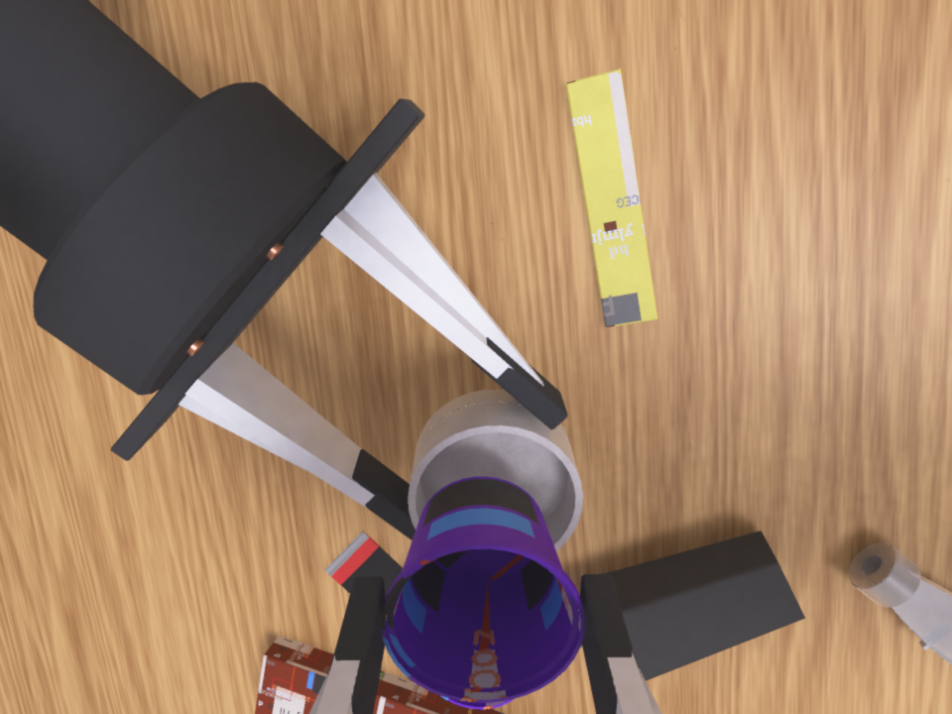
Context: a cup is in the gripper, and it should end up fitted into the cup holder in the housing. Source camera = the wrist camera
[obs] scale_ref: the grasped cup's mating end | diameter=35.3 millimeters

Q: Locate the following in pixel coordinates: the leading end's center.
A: (481, 530)
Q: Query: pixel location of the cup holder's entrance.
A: (495, 503)
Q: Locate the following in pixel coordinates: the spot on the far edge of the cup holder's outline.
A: (497, 567)
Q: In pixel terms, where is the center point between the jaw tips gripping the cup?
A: (482, 602)
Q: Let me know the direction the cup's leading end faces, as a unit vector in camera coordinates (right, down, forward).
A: [0.00, -0.36, 0.93]
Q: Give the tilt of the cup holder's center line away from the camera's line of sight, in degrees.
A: 35°
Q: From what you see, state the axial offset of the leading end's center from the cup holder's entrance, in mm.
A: 8.8 mm
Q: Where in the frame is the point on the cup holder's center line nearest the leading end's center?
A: (496, 521)
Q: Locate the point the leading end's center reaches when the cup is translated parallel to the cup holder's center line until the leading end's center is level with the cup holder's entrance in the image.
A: (481, 511)
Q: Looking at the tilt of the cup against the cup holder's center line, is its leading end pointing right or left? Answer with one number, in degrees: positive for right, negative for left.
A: 0
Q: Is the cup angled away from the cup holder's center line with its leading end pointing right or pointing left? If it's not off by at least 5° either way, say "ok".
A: ok
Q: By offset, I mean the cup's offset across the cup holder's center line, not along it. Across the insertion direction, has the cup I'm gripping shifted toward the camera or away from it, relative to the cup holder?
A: It has shifted away from the camera.
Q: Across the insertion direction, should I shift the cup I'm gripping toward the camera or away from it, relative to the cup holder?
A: I should shift it toward the camera.
